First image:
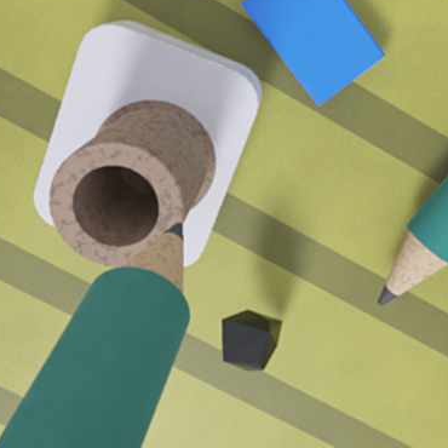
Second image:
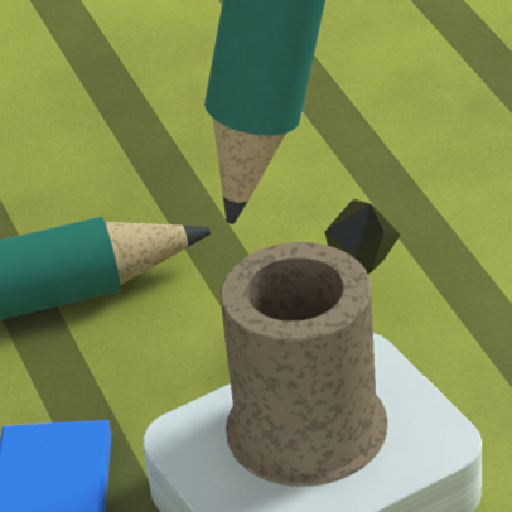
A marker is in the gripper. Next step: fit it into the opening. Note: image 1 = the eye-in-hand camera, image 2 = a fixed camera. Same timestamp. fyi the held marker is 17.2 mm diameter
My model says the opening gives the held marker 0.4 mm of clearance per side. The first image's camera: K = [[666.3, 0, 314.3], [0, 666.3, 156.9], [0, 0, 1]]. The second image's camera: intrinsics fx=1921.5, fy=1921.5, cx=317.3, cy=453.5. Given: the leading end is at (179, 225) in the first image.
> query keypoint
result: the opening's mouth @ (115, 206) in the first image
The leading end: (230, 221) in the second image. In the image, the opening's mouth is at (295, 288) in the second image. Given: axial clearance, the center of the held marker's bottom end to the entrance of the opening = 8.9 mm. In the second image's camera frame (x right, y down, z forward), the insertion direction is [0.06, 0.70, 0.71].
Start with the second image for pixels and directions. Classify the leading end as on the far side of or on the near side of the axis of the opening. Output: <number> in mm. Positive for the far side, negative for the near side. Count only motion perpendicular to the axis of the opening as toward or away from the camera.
+10.2
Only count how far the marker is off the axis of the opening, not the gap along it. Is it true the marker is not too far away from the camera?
No
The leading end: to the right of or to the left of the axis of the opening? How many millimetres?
left, 10.6 mm
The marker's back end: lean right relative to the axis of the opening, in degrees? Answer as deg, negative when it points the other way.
+15
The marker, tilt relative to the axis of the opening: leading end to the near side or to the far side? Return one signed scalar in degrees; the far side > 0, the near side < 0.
-7
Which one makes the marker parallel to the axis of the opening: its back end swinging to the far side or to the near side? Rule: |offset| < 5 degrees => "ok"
near side
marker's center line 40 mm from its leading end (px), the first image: (98, 390)
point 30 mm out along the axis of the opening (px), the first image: (64, 267)
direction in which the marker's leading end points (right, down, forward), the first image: [0.11, -0.50, 0.86]
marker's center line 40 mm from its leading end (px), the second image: (269, 23)
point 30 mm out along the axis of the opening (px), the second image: (284, 156)
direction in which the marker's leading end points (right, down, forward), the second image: [-0.19, 0.78, 0.60]
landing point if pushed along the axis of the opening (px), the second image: (235, 259)
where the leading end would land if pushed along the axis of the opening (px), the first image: (187, 210)
